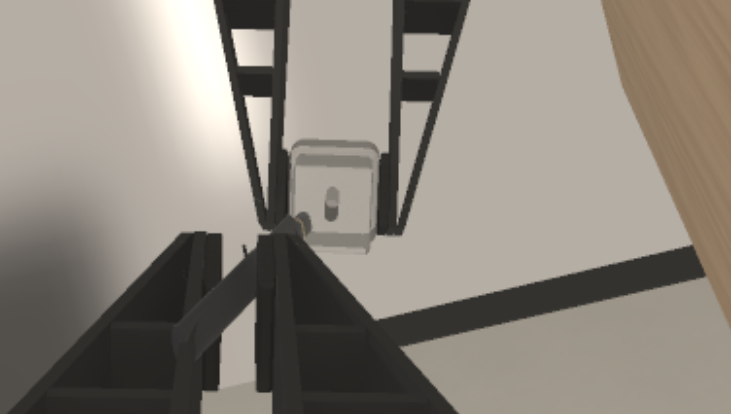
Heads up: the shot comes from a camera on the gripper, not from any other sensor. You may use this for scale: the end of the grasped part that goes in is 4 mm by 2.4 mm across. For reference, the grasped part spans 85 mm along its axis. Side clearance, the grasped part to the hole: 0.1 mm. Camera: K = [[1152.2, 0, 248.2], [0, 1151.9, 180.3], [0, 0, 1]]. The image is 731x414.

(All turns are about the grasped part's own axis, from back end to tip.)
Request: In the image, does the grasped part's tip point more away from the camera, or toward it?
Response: away
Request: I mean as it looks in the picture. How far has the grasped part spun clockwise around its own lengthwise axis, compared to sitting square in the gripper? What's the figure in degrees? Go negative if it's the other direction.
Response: -13
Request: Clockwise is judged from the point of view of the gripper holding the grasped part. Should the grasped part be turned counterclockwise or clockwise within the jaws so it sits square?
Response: clockwise
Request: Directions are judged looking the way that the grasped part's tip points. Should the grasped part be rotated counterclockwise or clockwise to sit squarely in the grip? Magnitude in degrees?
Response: 13 degrees clockwise
